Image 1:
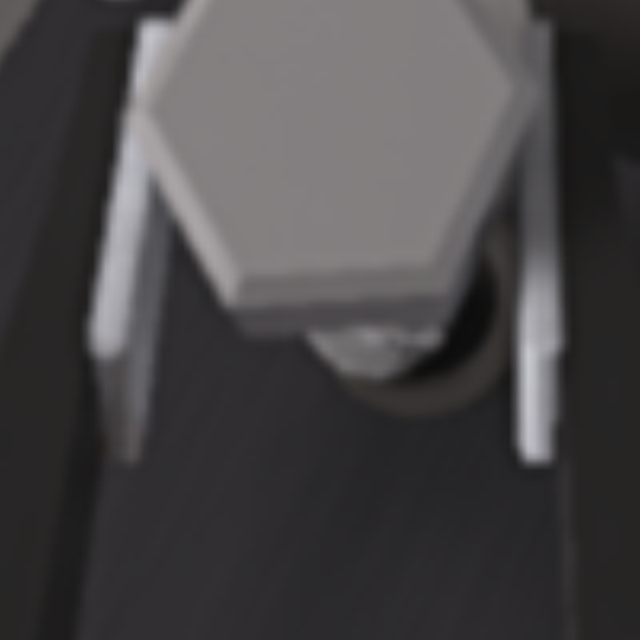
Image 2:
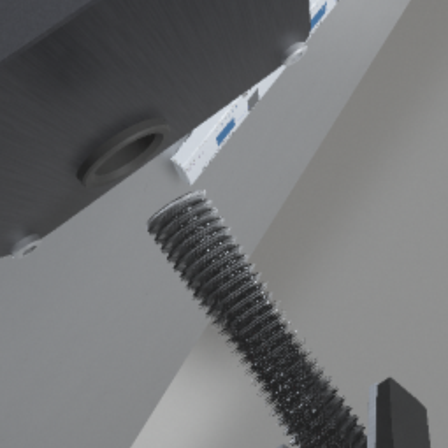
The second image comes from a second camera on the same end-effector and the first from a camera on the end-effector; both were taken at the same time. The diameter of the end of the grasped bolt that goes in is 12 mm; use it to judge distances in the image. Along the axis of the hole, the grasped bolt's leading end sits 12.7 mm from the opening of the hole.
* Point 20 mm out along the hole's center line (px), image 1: [408, 239]
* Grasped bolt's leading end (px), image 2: [174, 208]
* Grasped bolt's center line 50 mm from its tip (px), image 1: [344, 155]
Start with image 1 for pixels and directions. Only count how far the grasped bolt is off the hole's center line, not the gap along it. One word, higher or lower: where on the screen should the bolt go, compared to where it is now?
higher
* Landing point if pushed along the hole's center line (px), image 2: [130, 150]
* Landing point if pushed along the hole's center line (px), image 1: [387, 323]
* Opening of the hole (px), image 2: [128, 158]
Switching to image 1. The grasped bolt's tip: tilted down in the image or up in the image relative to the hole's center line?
Up
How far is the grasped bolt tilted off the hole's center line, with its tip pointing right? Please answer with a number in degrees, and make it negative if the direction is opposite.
-1.9
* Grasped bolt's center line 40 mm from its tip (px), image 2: [306, 404]
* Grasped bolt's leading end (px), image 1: [376, 291]
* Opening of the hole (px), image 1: [422, 293]
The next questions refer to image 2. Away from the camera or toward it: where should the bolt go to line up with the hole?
Away from it
